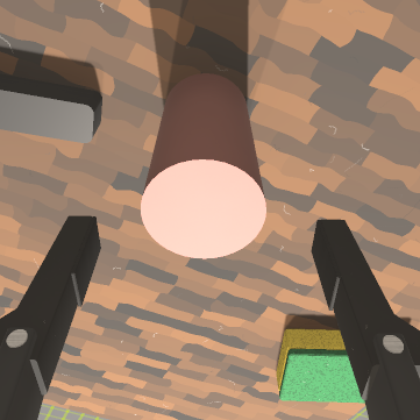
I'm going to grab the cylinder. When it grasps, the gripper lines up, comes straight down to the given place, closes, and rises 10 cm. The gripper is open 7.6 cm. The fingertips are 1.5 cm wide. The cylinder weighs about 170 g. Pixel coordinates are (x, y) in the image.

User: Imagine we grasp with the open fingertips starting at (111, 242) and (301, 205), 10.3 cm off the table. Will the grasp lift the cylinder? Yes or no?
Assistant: No
